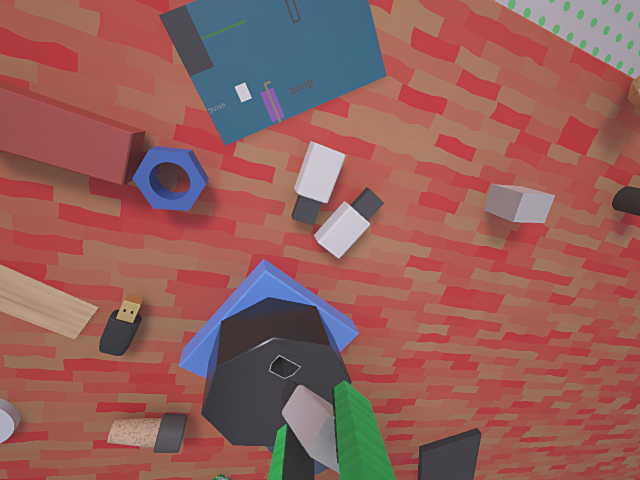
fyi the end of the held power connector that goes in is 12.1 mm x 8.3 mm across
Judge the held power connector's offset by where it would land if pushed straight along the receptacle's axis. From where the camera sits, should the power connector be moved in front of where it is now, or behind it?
behind
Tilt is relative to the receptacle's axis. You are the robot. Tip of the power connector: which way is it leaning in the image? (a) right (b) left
b
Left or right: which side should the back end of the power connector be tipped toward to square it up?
Left
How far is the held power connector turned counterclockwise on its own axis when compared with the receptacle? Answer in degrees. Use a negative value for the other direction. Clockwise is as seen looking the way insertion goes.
-2
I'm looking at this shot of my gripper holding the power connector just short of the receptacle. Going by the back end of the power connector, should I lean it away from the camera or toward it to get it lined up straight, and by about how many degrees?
Away from the camera, 24°
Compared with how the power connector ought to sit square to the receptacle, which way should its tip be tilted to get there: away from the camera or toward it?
Toward it
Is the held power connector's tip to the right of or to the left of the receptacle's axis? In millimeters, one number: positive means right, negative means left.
3
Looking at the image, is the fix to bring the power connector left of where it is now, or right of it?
The fix is to bring it left.
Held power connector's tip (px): [294, 394]
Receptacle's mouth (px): [283, 367]
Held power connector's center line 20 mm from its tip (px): [313, 417]
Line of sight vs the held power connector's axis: 29°
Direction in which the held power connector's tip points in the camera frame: [-0.41, 0.07, 0.91]
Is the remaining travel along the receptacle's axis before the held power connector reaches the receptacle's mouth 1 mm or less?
No
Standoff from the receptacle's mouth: 18 mm
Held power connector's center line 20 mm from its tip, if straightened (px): [303, 442]
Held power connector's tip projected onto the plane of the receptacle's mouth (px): [288, 362]
